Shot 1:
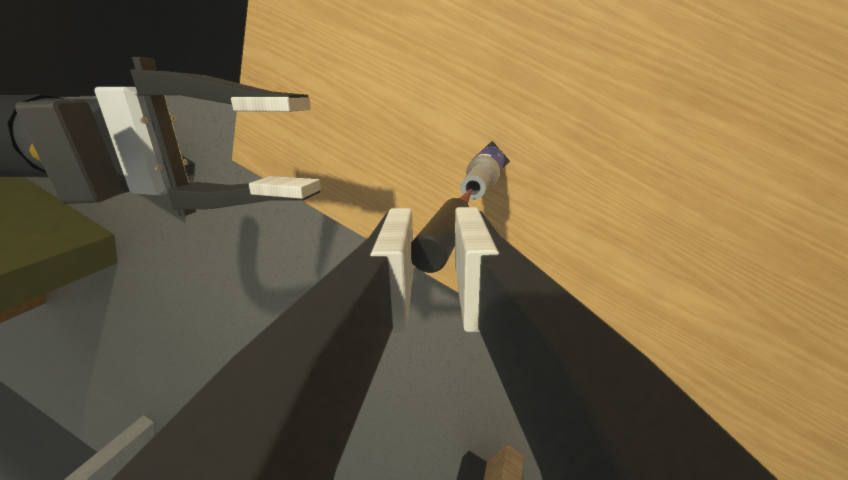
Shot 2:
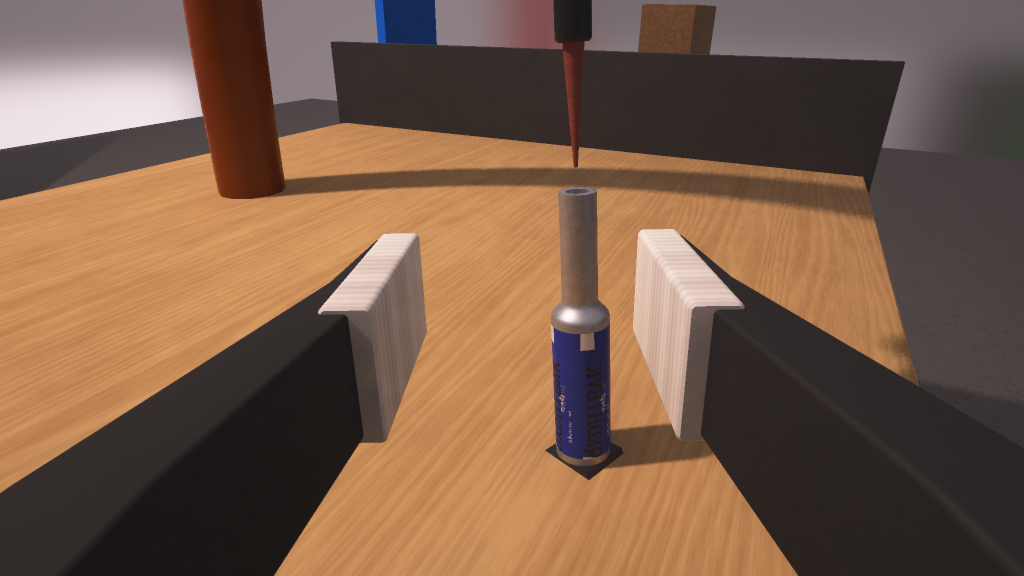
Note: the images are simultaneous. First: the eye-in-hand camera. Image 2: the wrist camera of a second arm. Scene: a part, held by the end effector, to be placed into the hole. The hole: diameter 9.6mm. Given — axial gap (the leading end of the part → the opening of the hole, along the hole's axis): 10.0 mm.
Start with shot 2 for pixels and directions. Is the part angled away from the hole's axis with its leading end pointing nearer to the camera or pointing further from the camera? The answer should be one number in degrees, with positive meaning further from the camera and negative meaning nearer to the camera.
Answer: 0
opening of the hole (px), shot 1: (472, 187)
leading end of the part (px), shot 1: (470, 190)
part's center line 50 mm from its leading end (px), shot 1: (455, 213)
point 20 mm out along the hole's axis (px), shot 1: (468, 194)
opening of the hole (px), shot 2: (577, 191)
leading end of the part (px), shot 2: (575, 166)
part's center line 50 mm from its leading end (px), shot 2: (573, 32)
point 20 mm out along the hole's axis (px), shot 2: (576, 141)
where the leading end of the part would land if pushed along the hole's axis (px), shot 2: (576, 191)
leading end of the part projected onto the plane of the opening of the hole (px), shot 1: (472, 187)
